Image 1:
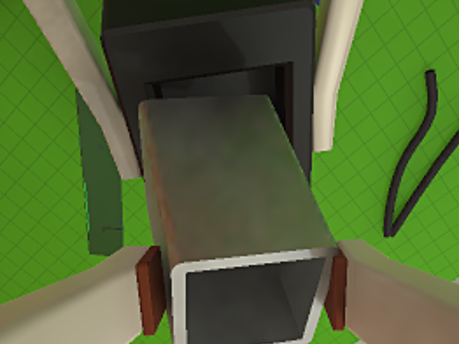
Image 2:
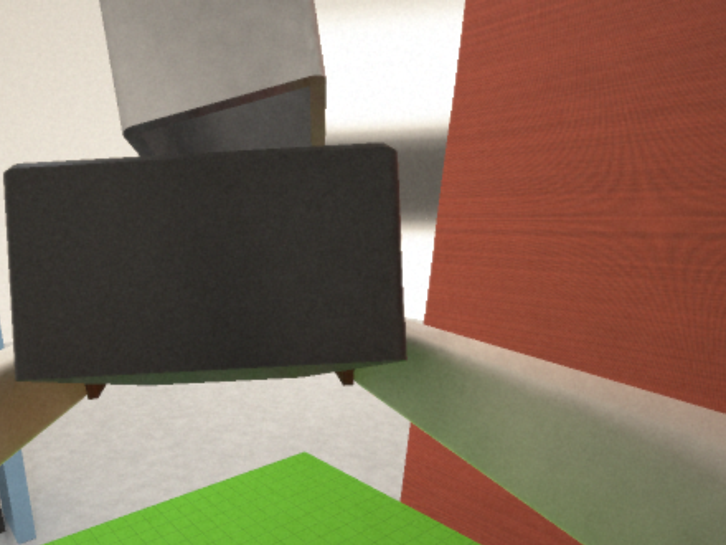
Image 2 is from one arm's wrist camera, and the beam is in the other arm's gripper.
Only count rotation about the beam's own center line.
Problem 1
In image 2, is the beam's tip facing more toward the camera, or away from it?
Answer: Toward
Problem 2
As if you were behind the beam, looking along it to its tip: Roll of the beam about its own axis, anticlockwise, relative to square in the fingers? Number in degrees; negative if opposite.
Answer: -7
